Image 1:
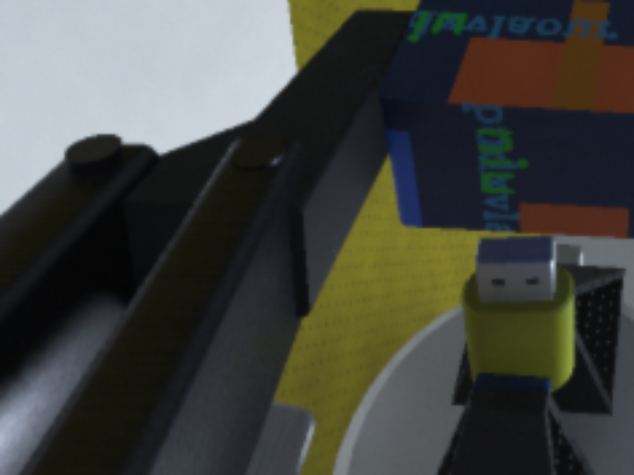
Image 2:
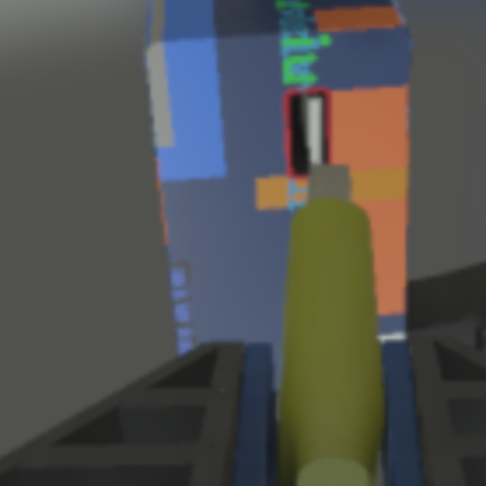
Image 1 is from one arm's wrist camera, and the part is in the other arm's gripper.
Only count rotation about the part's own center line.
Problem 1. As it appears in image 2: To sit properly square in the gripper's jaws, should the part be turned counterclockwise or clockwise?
Counterclockwise
